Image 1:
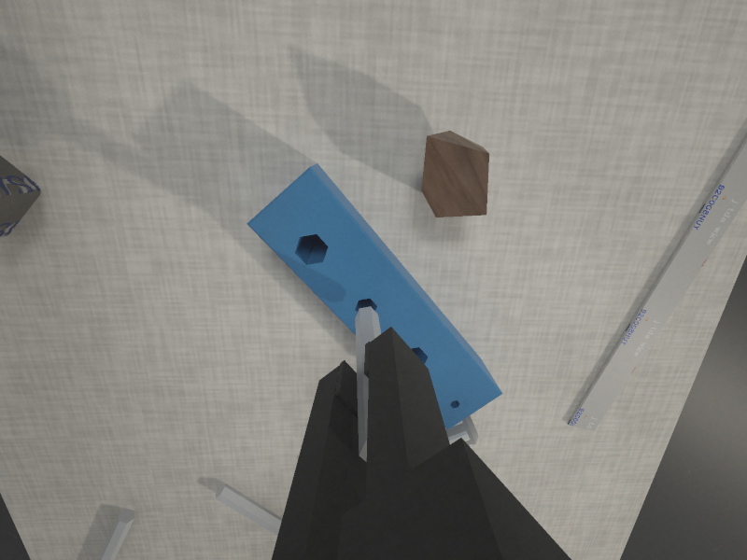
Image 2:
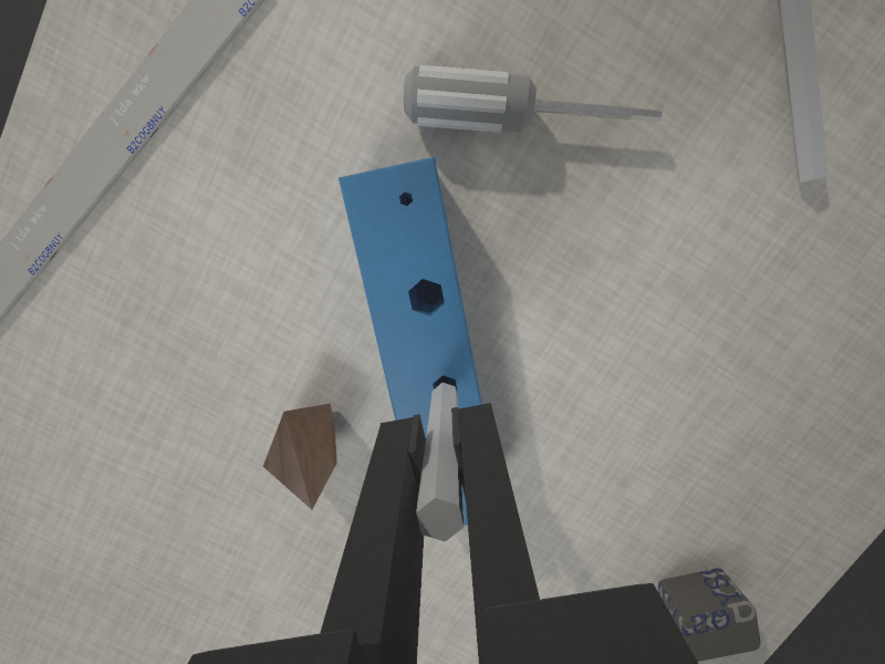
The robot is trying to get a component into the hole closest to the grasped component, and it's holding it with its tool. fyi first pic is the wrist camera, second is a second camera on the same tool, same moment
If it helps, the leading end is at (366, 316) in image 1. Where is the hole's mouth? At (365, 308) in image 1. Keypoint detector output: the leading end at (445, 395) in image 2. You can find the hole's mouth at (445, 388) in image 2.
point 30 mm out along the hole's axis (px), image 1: (369, 347)
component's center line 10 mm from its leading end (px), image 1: (367, 328)
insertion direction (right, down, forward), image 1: [-0.06, -0.35, 0.94]
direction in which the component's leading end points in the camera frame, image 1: [-0.06, -0.35, 0.94]
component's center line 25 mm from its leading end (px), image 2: (443, 426)
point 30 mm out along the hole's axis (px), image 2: (444, 423)
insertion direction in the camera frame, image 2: [0.02, -0.19, 0.98]
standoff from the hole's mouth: 7.2 mm
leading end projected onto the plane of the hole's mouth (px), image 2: (445, 388)
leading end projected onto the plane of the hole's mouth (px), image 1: (365, 308)
